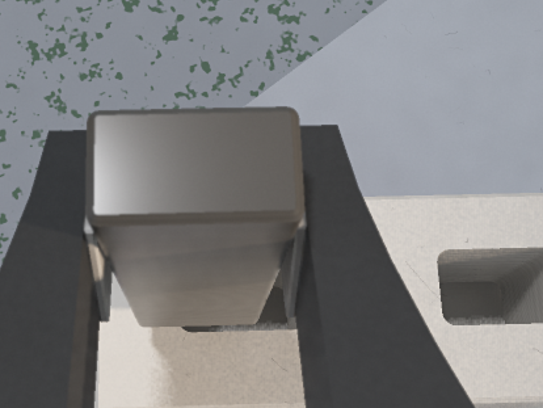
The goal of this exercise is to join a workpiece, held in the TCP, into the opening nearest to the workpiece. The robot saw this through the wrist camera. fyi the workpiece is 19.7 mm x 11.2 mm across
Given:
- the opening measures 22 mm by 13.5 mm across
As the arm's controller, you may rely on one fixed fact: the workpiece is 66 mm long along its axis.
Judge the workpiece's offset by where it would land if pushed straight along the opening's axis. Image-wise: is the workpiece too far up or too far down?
Too far down
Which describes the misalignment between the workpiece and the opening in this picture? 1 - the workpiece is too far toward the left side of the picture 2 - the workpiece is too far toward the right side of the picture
1
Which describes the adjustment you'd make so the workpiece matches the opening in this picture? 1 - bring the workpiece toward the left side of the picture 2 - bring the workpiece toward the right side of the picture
2
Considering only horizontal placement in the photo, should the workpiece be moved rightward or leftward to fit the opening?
It should be moved rightward.
